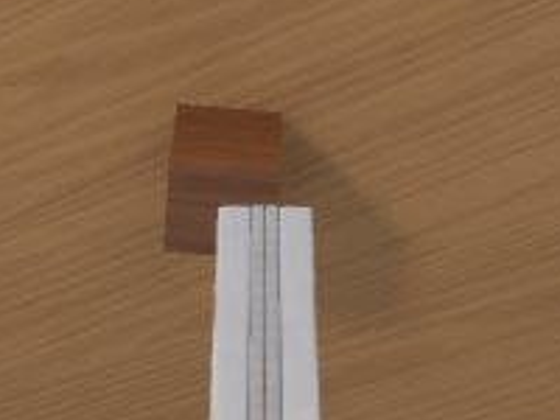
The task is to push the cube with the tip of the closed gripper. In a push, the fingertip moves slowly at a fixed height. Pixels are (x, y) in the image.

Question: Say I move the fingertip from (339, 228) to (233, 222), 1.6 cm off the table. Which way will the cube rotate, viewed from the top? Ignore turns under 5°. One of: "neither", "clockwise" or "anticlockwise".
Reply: clockwise
